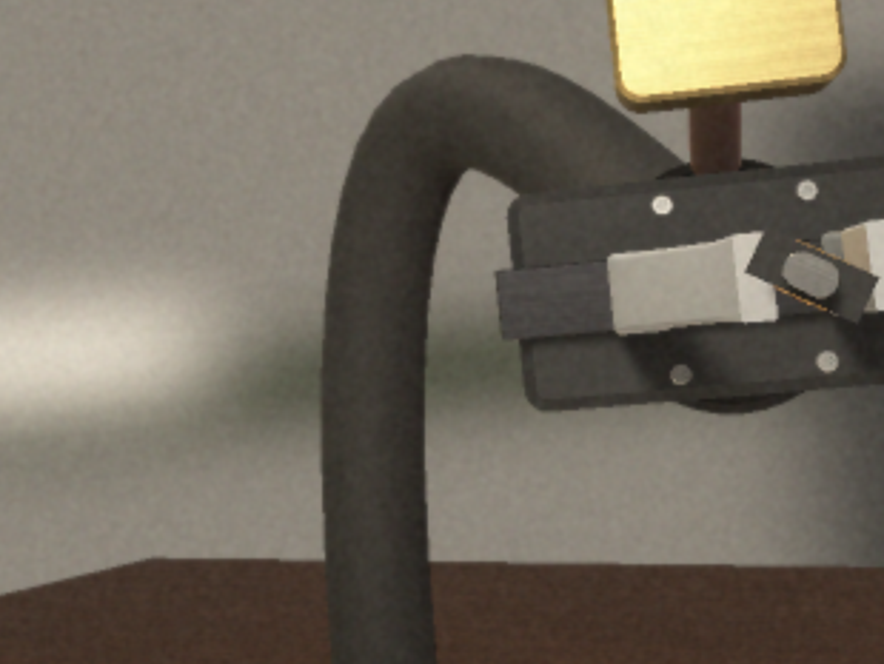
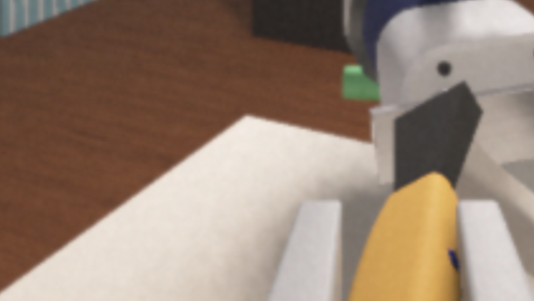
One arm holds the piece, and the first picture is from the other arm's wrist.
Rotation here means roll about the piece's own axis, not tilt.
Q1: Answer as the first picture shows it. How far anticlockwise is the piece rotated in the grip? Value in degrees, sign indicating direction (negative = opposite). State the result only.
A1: -31

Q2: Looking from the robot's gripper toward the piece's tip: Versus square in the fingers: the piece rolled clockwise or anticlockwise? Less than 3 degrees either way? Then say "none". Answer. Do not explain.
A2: anticlockwise

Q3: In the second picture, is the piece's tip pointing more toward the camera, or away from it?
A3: away
